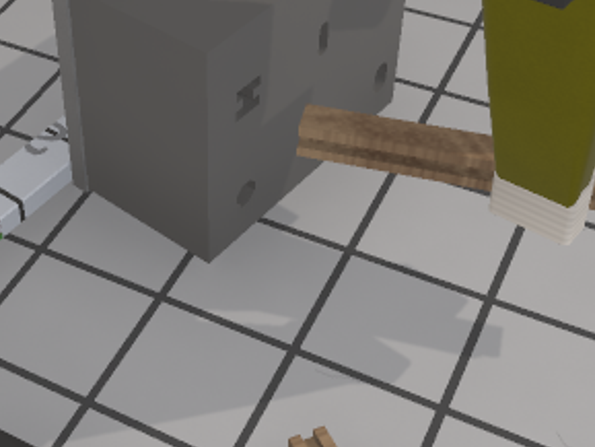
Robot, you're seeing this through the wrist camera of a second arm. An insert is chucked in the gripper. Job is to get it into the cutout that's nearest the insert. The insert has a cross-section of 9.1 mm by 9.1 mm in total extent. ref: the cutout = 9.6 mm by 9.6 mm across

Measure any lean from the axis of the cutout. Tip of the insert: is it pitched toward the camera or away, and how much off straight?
Toward, 18.0°

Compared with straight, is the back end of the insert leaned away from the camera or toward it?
Away from the camera

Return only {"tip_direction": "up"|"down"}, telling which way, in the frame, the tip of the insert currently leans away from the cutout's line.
{"tip_direction": "down"}

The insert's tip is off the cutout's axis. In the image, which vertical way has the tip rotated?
Down

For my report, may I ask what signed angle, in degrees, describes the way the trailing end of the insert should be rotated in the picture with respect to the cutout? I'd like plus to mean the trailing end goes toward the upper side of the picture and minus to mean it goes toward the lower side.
-16.9°

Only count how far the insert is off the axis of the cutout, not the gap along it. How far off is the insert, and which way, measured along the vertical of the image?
0.8 mm toward the bottom

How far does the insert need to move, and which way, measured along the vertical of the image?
0.8 mm toward the top

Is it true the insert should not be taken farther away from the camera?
No
